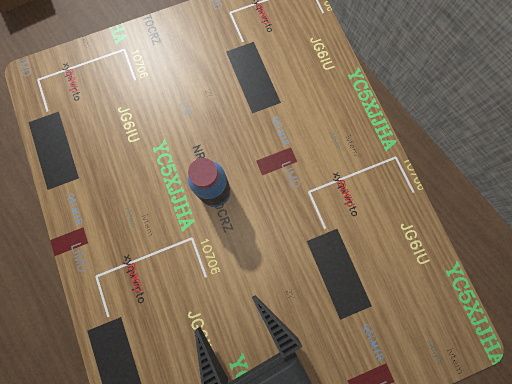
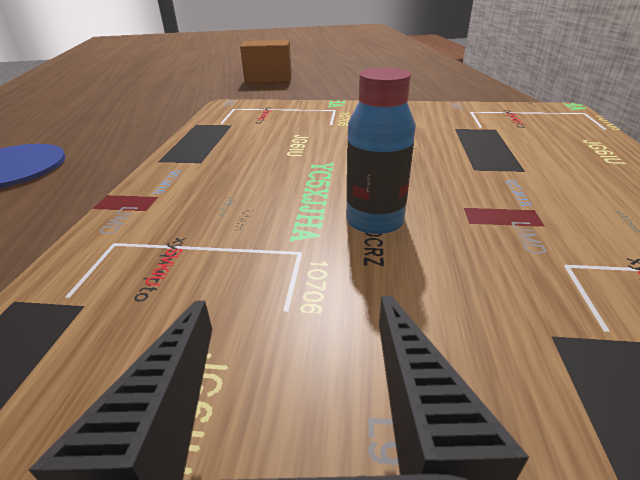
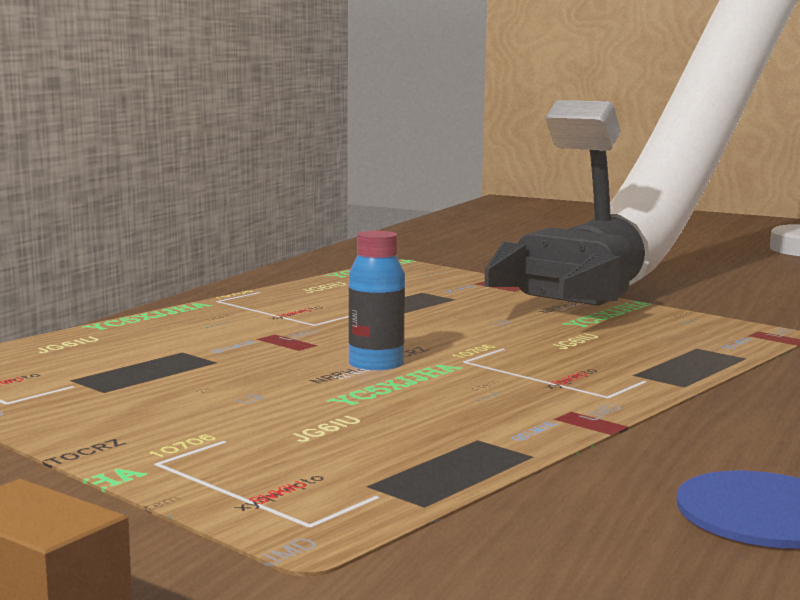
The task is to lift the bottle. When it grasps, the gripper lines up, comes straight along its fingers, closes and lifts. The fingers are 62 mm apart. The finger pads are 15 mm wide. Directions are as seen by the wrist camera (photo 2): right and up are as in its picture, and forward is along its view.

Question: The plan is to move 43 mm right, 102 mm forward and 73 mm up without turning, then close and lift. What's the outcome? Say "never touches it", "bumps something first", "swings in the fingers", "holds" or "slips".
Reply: holds

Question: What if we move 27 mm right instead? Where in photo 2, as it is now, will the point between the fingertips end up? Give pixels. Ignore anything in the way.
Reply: (368, 312)

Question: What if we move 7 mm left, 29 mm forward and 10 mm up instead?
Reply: (281, 278)

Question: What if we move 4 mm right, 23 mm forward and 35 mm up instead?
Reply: (308, 218)

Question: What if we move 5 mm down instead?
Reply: (294, 326)
